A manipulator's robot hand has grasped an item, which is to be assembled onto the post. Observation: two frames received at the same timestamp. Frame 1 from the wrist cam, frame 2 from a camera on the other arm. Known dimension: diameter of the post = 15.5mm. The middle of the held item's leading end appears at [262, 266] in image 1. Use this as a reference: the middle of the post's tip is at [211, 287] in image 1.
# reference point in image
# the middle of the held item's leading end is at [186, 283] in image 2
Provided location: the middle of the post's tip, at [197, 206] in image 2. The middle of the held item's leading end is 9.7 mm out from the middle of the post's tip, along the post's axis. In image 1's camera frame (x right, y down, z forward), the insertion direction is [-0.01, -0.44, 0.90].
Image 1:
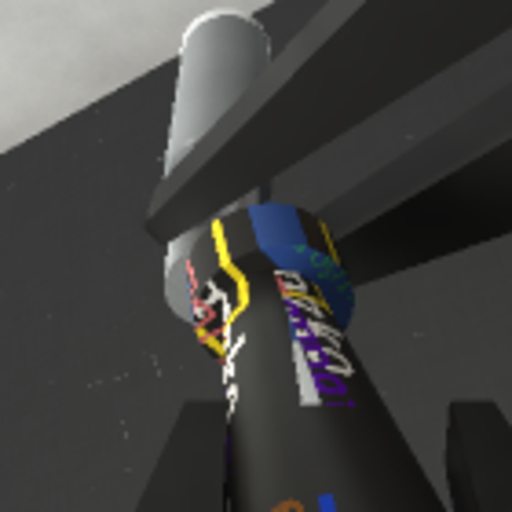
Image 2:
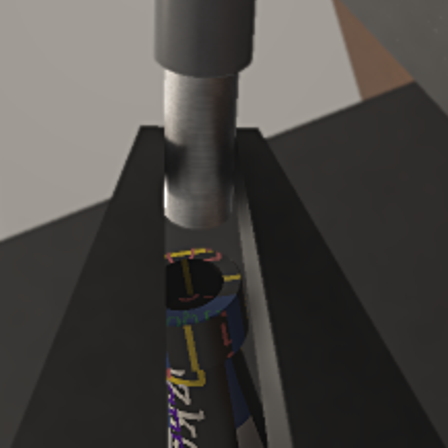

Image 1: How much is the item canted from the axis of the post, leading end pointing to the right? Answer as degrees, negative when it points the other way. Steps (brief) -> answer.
Leading end at [262, 266]
30 mm back along its center line: [301, 403]
If it were straight, that would be at [262, 388]
The difference has a component of 39.8 px to the right
At about 7.7 px/mm, that's 39.8 / 7.7 = 5.2 mm
Its rear end leans asin(5.2 / 30) = 10° that way, so its leading end points to the left
Answer: -10

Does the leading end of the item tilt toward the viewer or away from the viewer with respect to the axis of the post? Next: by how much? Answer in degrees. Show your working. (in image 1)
Leading end at [262, 266]
30 mm back along its center line: [301, 403]
If it were straight, that would be at [262, 388]
The difference has a component of 17.2 px away from the viewer
At about 6.25 px/mm, that's 17.2 / 6.25 = 2.8 mm
Its rear end leans asin(2.8 / 30) = 5° that way, so its leading end points toward the viewer
Answer: toward, 5°

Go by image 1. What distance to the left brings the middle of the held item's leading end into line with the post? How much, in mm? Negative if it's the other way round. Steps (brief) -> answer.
Leading end at [262, 266], post at [211, 287]
Gap along the axis ≈ 9.7 mm
Pushed straight on, it lands at [261, 234]
Its miss has a component of 48.6 px to the right
Scale that way ≈ 6.26 px/mm
Offset = 48.6 / 6.26 = 7.8 mm
Answer: +7.8

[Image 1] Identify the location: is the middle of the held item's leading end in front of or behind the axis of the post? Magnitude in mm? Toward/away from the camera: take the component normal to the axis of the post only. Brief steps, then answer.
Image 1: leading end at [262, 266], post at [211, 287]
Image 2: leading end at [186, 283], post at [197, 206]
Let g be the gap along the axis, d the offset away from image 1's camera, and s the offset to the right in image 1
s ≈ 7.8 mm
In image 1 it looks -3.6 mm out along the axis: 0.54 g + 0.84 d - 0.03 s = -3.6
In image 2 it looks 15.3 mm out along the axis: 0.8 g - 0.42 d + 0.42 s = 15.3
Solving: g = 9.7 mm, d = -10.2 mm
Answer: in front, 10.2 mm
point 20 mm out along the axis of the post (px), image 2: [194, 280]
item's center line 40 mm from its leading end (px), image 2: [214, 437]
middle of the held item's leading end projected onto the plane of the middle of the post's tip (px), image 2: [187, 244]

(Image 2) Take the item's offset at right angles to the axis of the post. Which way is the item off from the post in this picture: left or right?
left

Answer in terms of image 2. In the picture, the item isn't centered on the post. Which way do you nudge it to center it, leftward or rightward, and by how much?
Rightward, 1.7 mm
